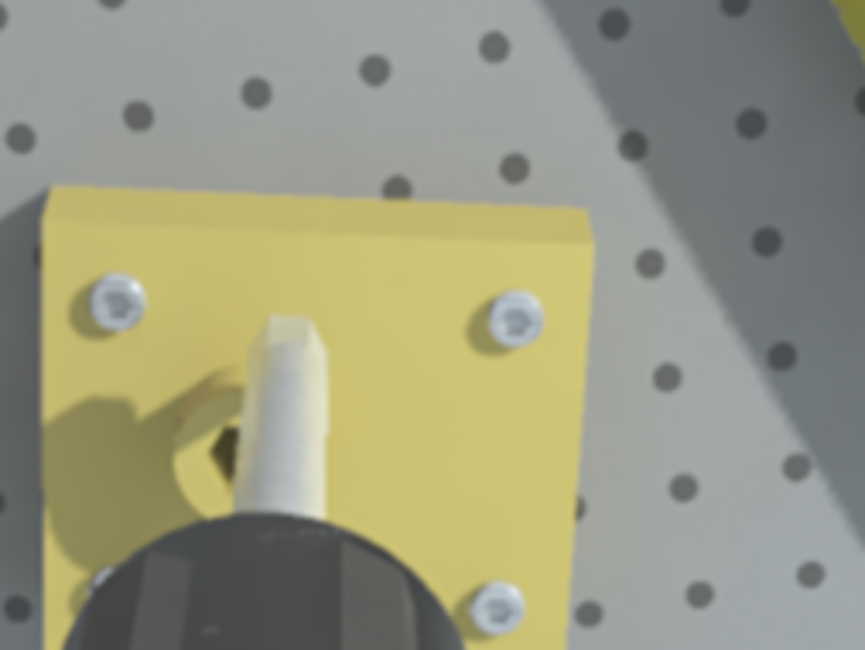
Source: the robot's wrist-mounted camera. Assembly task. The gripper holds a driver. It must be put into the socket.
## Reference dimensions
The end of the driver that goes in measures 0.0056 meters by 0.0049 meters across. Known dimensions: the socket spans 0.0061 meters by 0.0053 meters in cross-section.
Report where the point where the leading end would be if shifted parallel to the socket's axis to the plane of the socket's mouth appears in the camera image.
(288, 340)
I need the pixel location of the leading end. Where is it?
(287, 349)
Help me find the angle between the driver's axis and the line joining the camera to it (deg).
13.1°
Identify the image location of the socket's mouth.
(244, 460)
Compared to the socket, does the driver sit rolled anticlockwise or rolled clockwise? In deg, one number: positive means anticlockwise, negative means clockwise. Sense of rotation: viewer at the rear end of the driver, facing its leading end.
-1.8
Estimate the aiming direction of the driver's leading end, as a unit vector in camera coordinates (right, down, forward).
[-0.02, -0.45, 0.89]
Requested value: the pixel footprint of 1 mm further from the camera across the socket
13.2
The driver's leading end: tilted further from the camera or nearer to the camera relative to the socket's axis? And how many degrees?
further, 3.4°
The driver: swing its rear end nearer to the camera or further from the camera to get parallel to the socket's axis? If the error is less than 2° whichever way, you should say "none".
further
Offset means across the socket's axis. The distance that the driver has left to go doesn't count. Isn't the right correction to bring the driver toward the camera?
No
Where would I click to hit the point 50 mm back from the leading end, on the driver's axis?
(275, 546)
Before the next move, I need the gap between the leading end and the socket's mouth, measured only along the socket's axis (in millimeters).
2 mm
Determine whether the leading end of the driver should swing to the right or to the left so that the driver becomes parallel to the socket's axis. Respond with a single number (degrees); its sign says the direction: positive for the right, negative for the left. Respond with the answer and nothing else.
-0.2
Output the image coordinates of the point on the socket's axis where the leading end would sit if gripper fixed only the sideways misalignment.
(243, 471)
